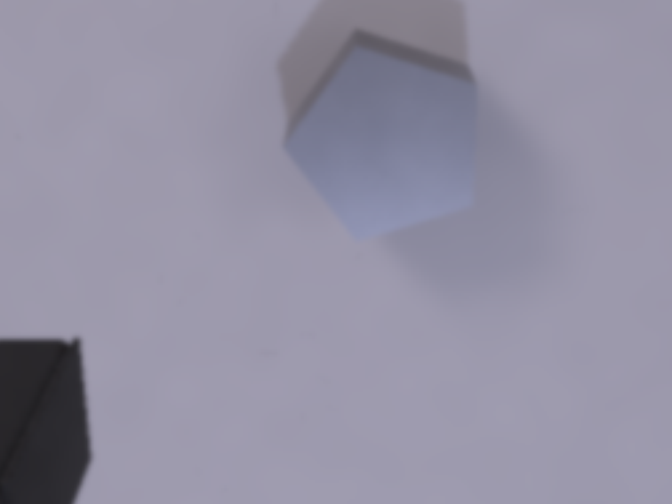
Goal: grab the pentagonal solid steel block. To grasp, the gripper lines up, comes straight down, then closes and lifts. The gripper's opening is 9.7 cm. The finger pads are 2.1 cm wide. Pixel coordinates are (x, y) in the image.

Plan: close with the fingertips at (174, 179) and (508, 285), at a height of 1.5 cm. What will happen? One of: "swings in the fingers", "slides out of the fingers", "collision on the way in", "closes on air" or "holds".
slides out of the fingers
